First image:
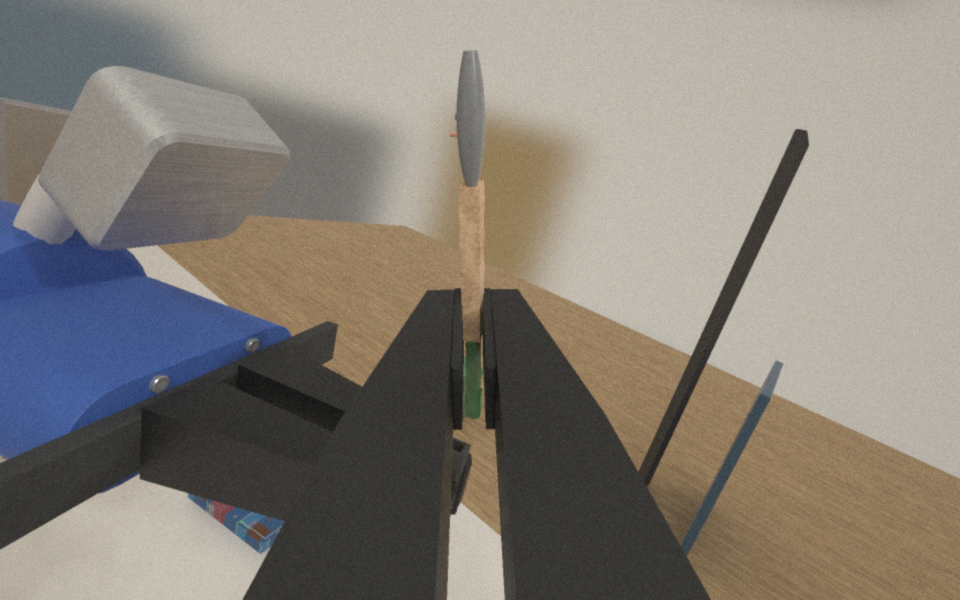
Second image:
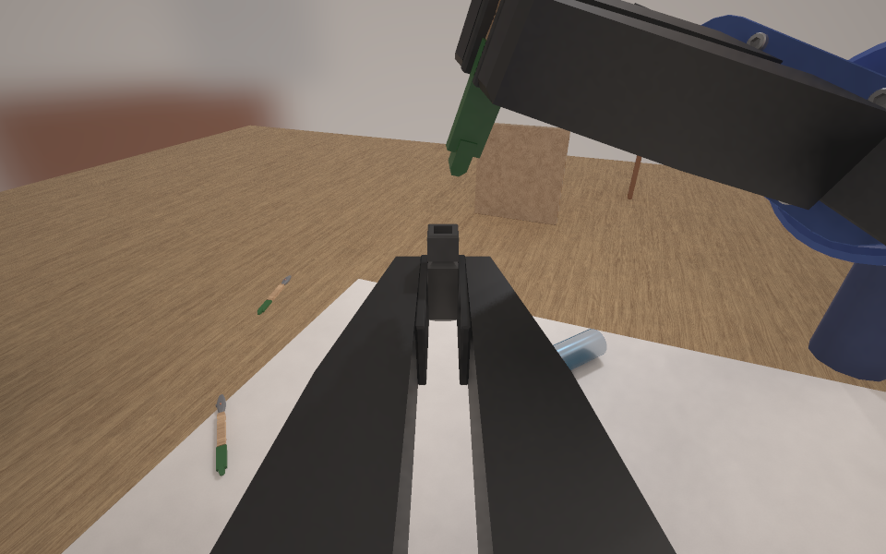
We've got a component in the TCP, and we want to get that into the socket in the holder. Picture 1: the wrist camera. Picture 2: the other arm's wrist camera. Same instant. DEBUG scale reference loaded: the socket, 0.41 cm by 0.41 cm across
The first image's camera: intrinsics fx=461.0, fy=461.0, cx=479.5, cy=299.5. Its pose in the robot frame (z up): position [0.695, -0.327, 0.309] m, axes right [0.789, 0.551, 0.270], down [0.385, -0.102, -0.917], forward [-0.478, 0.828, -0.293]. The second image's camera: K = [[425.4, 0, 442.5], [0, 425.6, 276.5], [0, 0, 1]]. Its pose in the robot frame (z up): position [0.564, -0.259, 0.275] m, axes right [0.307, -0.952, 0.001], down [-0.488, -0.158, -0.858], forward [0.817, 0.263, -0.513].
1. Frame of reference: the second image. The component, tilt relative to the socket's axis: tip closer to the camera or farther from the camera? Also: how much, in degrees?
10° farther
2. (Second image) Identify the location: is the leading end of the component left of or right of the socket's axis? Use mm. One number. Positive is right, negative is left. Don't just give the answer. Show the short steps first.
Tip at (454, 173), socket at (442, 229)
Gap along the axis ≈ 11.7 mm
Pushed straight in, it lands at (453, 224)
Its miss has a component of 10.6 px right
Scale that way ≈ 4.48 px/mm
Offset = 10.6 / 4.48 = 2.4 mm
Answer: 2.4
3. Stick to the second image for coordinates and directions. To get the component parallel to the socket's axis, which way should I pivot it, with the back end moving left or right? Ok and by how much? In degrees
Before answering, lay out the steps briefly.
Tip at (454, 173)
10 mm back along its center line: (470, 130)
If it were straight, that would be at (455, 124)
The difference has a component of 15.7 px right
At about 5.04 px/mm, that's 15.7 / 5.04 = 3.1 mm
Its back end leans asin(3.1 / 10) = 18° that way, so its tip points left
Answer: 18° left
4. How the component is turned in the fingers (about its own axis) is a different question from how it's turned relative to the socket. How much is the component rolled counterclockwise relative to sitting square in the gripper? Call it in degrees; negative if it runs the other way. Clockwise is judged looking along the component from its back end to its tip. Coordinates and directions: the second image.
-10
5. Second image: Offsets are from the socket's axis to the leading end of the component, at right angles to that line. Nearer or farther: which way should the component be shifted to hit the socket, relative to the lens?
Nearer
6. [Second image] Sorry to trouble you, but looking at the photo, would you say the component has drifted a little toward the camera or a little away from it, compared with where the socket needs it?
away
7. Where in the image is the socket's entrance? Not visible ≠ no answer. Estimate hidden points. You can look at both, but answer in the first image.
(456, 445)
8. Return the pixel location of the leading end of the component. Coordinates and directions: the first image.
(474, 416)
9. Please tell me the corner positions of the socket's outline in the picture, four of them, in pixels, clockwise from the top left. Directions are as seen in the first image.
(451, 438), (465, 444), (460, 452), (446, 446)
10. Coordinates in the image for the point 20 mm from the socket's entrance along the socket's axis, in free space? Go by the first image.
(475, 380)
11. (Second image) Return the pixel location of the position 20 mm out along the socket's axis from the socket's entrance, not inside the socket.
(442, 136)
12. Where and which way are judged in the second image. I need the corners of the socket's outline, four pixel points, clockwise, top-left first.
(433, 225), (452, 225), (452, 233), (433, 233)
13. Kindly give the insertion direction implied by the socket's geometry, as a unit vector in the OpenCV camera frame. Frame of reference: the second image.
[0.00, 0.85, 0.52]
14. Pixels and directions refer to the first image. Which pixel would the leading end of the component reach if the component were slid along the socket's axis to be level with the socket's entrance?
(462, 454)
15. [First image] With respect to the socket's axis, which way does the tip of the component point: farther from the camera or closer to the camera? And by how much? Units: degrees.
16° farther
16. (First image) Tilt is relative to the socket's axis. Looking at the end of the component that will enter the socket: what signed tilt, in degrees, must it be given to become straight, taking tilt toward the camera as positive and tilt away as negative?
16°
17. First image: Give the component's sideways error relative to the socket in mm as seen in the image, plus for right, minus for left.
+2.3 mm
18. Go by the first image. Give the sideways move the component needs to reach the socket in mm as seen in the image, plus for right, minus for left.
-2.3 mm
